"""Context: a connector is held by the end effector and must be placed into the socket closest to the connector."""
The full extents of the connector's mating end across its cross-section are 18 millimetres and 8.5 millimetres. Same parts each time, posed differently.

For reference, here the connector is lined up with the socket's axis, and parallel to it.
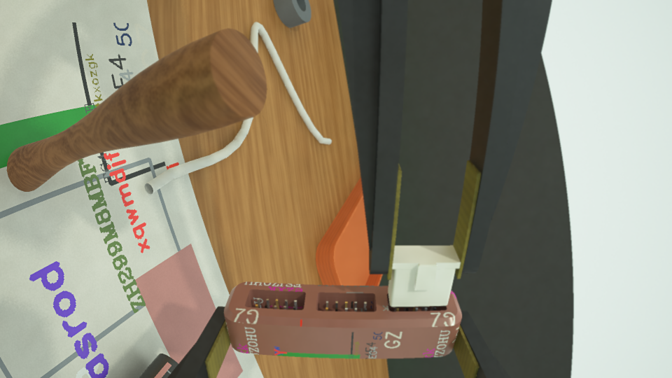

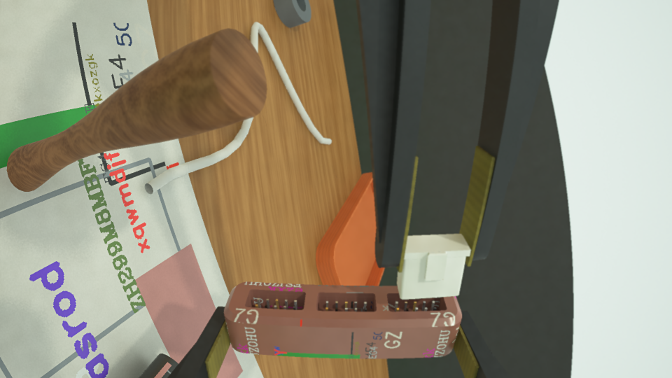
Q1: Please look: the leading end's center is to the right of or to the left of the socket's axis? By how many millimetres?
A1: 2.6 mm right
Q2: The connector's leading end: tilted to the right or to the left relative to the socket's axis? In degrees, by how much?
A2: 2° right
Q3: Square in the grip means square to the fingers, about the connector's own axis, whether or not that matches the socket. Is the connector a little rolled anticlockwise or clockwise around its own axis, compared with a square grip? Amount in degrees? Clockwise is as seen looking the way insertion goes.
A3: 7° clockwise
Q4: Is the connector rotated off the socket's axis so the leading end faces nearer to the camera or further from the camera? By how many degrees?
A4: 0°
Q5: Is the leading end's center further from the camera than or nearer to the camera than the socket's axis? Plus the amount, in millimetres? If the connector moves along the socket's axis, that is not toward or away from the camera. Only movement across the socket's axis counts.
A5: 0.6 mm nearer
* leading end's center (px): (427, 289)
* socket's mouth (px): (416, 301)
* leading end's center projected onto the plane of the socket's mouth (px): (424, 304)
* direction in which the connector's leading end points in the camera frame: [0.03, 0.92, 0.40]
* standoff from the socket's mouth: 6.0 mm
